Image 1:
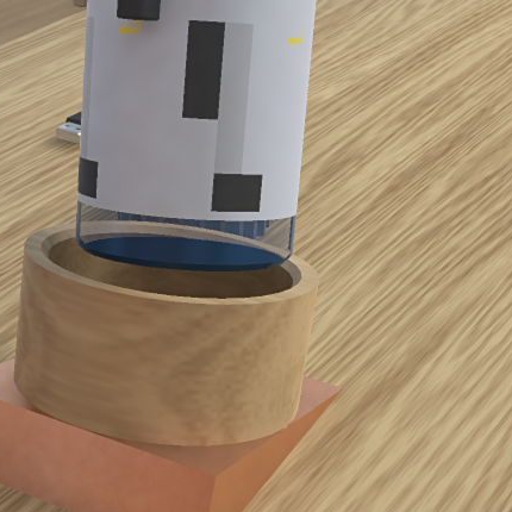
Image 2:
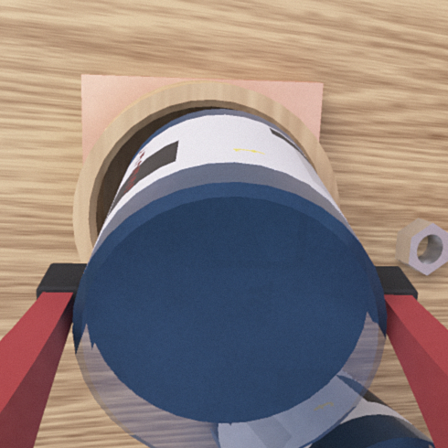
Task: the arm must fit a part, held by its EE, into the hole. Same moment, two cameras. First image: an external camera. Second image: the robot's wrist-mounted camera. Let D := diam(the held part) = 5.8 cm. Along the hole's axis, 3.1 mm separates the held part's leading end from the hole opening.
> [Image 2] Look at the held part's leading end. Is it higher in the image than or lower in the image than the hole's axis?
Higher
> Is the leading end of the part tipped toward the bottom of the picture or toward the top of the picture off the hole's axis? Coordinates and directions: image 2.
Up
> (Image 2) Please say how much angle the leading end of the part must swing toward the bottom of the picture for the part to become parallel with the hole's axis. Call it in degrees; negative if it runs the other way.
5.0
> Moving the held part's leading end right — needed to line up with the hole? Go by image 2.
No
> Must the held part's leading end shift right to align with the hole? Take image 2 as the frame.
No
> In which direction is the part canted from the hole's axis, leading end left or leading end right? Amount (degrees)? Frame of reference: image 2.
Right, 3.7°
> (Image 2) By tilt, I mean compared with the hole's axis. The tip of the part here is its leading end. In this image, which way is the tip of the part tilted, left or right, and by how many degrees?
Right, 3.7 degrees
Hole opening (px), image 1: (171, 257)
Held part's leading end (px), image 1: (182, 252)
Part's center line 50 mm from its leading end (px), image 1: (196, 61)
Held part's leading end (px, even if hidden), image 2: (219, 207)
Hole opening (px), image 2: (208, 221)
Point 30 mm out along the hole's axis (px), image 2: (217, 245)
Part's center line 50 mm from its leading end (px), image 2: (224, 268)
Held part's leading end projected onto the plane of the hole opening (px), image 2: (218, 205)
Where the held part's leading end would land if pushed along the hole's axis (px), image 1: (181, 263)
